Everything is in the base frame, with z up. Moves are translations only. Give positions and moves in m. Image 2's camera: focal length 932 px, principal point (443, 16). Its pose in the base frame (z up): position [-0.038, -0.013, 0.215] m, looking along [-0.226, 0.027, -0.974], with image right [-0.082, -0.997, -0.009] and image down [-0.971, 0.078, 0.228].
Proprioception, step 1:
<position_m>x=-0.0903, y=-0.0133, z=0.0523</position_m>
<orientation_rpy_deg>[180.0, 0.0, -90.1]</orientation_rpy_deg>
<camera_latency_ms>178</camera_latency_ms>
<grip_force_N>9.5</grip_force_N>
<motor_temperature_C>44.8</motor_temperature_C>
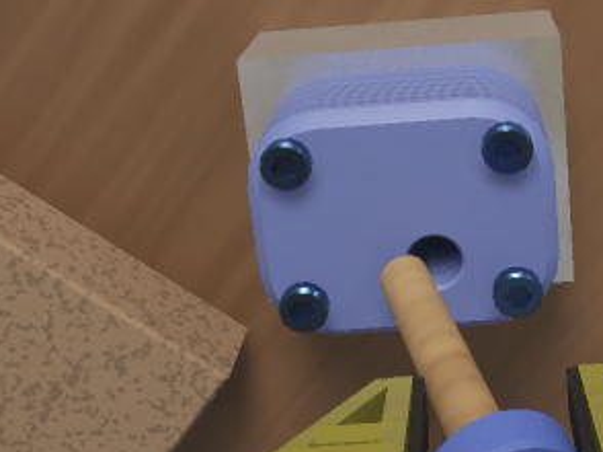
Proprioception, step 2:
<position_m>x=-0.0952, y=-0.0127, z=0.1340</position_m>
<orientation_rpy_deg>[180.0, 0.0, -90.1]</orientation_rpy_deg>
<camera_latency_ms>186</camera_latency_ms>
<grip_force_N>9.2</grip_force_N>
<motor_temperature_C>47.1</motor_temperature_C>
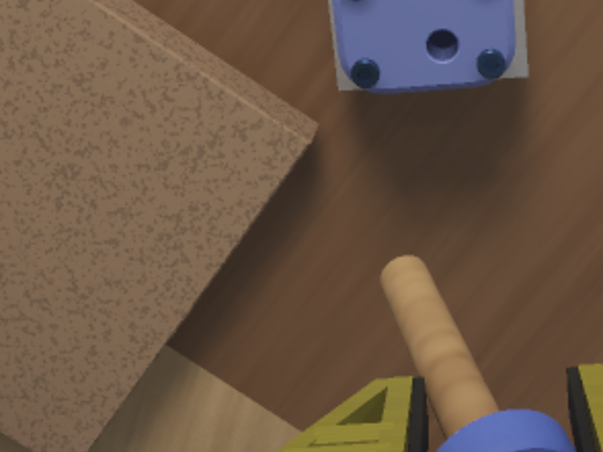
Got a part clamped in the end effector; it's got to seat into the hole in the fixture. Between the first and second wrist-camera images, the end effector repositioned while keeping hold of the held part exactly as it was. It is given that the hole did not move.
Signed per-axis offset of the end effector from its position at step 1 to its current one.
x=-0.0049, y=0.0006, z=0.0817
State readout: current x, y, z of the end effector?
x=-0.0952, y=-0.0127, z=0.1340
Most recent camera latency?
186 ms
